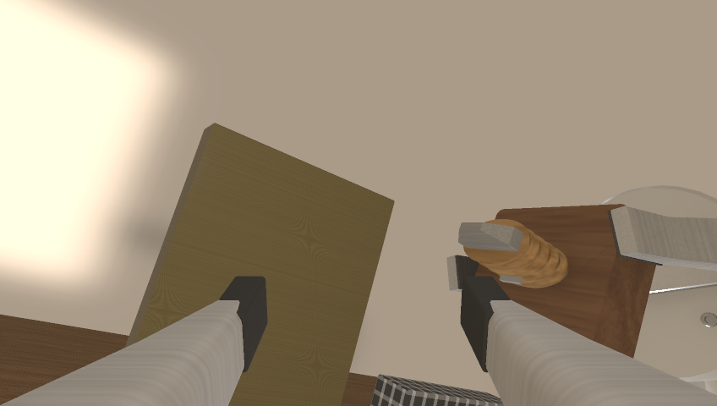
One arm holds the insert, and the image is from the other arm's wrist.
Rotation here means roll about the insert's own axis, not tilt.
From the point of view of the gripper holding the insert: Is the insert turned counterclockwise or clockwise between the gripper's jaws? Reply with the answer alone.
counterclockwise

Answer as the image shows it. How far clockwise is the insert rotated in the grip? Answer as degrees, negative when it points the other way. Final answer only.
+17
